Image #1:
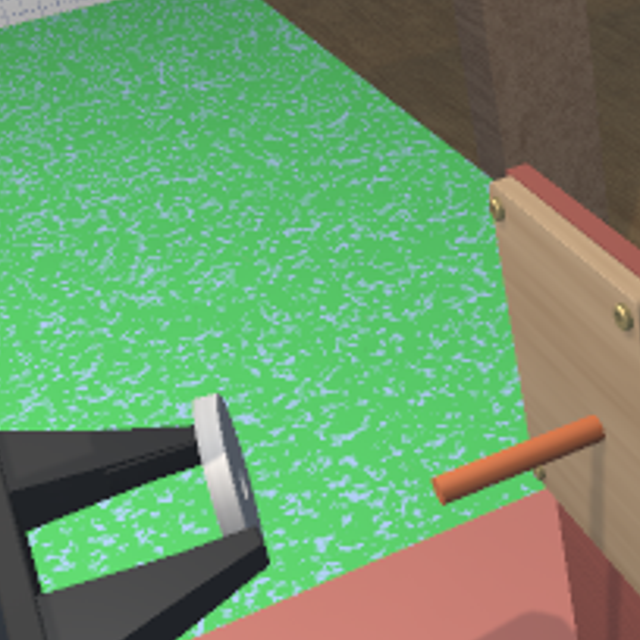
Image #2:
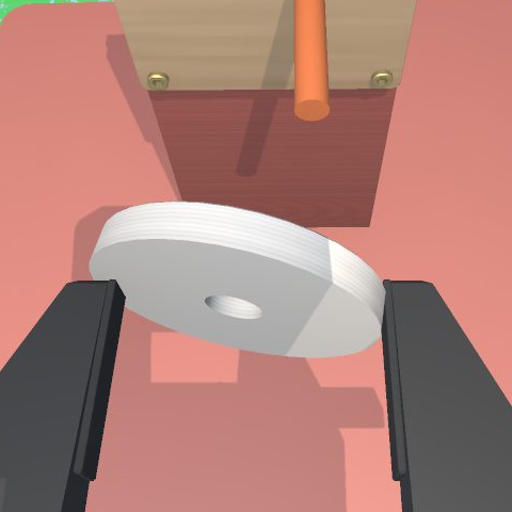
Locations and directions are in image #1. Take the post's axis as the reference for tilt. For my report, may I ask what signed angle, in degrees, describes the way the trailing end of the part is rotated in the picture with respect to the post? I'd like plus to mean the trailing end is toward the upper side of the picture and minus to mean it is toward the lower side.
+7°
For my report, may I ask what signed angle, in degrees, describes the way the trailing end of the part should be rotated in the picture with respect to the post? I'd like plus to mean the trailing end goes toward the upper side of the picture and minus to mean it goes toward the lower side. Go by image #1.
-7°
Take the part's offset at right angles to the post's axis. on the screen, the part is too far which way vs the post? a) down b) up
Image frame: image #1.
b
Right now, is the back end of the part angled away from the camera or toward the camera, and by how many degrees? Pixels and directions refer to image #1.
Away from the camera, 10 degrees
